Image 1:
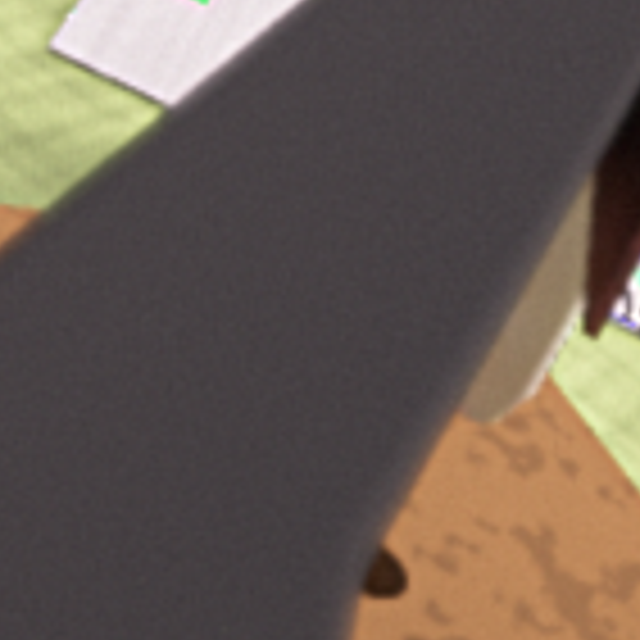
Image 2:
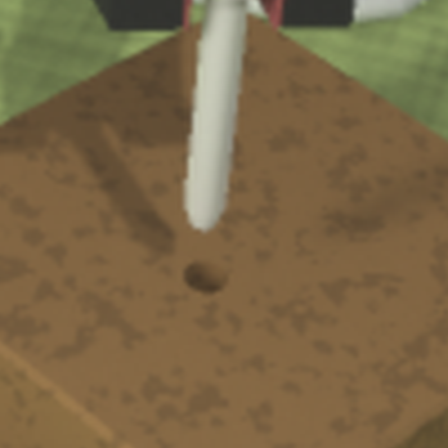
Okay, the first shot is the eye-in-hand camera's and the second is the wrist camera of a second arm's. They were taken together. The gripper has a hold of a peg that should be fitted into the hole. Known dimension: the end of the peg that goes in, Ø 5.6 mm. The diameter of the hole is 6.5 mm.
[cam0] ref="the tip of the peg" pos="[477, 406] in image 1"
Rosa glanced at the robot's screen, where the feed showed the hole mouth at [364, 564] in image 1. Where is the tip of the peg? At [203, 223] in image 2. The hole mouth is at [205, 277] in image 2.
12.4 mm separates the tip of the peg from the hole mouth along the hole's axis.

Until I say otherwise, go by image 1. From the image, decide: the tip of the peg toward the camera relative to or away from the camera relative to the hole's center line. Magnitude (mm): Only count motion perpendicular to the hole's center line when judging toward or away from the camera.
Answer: away, 2 mm

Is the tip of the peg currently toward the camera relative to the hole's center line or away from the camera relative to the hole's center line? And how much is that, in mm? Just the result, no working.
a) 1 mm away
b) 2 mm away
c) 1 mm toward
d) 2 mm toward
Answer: b

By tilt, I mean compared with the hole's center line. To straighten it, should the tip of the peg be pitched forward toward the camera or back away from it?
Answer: The tip should be pitched forward toward the camera.

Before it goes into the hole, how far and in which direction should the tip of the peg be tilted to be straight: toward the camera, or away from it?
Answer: 8° toward the camera
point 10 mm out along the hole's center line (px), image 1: [432, 439]
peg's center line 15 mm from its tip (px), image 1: [576, 230]
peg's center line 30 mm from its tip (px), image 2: [223, 34]
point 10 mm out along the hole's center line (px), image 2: [212, 226]
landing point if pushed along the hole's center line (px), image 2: [194, 286]
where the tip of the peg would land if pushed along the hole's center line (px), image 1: [393, 559]
